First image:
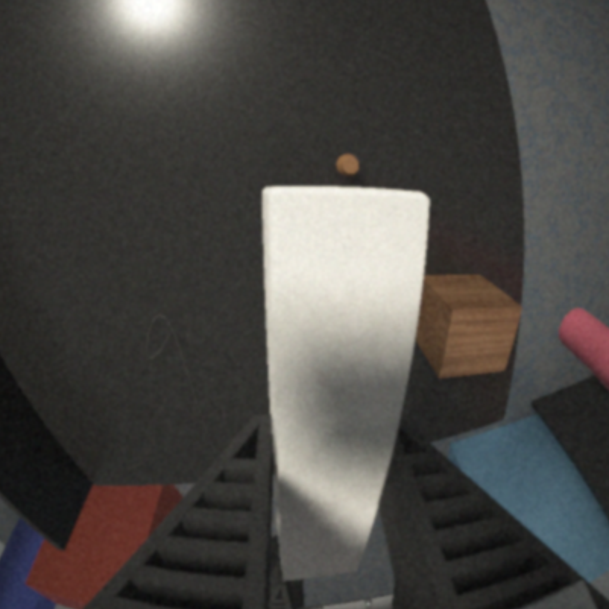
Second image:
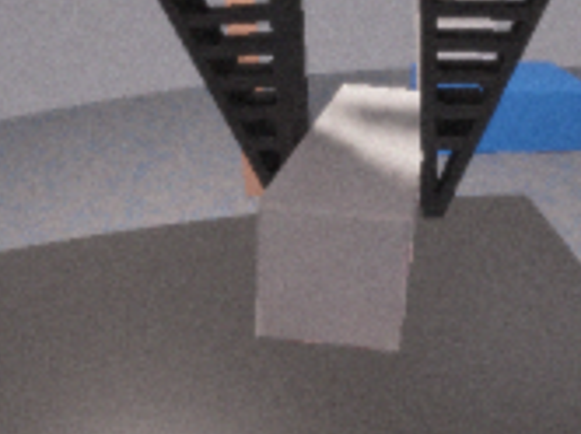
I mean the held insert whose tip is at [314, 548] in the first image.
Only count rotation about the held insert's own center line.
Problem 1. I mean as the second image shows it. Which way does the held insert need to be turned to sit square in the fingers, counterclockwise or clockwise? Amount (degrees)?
counterclockwise, 6°
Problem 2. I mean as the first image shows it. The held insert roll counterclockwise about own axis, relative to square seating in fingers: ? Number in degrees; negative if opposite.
+6
